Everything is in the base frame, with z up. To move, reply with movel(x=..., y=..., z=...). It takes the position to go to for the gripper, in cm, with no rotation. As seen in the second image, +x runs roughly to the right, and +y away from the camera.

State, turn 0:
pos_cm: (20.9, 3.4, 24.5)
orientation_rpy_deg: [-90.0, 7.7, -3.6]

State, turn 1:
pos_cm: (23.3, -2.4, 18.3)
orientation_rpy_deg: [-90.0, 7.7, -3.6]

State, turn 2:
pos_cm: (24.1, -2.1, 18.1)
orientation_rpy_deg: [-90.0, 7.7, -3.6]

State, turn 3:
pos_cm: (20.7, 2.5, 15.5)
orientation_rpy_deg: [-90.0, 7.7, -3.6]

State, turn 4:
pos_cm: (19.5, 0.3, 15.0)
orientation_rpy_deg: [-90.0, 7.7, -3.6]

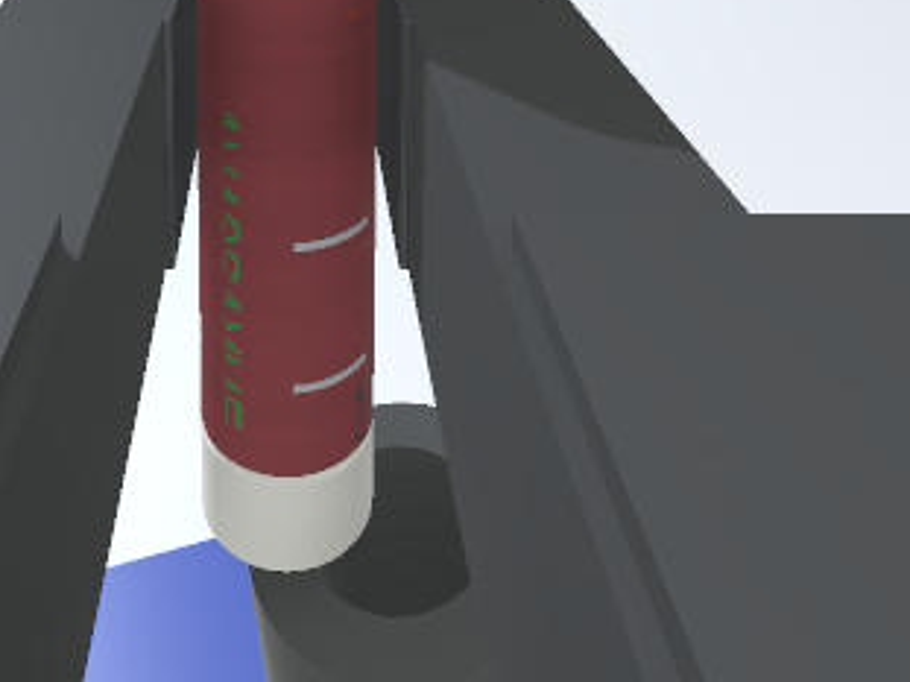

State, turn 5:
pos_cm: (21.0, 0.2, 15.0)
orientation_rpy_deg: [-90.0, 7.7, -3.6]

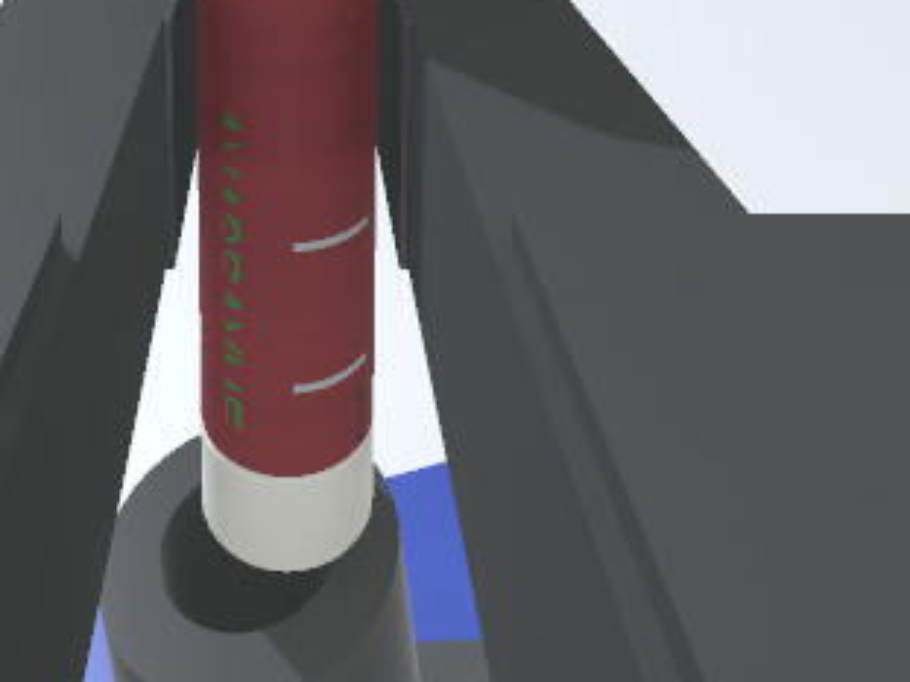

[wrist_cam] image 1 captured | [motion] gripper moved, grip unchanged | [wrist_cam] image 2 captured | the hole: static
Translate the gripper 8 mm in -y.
movel(x=21.0, y=-0.6, z=15.0)
